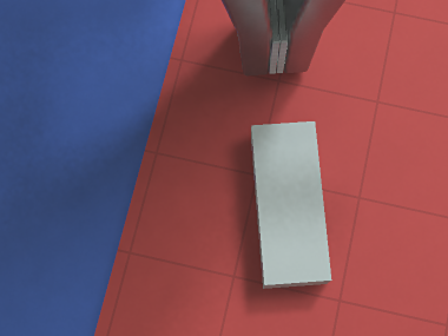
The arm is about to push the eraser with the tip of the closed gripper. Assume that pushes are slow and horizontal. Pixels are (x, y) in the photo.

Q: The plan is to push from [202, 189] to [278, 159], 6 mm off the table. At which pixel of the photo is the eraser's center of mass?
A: [289, 204]

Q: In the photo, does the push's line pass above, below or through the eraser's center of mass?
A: Above it

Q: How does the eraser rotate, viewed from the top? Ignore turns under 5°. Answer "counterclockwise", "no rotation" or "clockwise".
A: clockwise
